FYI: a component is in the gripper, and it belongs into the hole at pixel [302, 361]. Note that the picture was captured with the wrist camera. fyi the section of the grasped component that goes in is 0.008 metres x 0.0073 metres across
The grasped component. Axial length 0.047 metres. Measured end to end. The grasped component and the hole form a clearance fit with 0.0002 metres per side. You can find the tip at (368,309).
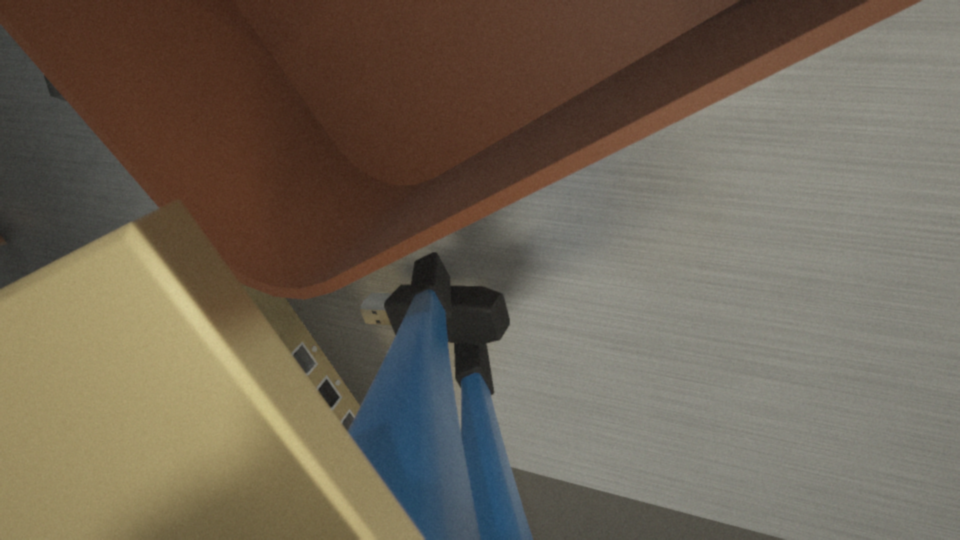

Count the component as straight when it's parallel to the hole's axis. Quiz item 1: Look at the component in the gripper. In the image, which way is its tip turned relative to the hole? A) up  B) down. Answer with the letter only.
A

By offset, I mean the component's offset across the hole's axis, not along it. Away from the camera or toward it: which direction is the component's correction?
Toward the camera.

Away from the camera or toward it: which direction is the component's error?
Away from the camera.

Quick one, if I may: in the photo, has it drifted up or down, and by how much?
Up, 11.4 mm

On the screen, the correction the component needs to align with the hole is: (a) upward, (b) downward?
(b) downward
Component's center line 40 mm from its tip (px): (479,315)
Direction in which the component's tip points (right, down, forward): [-0.88, -0.01, 0.48]
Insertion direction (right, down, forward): [-0.85, 0.23, 0.48]
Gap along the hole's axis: 26.0 mm
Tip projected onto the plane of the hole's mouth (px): (311,324)
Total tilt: 14°
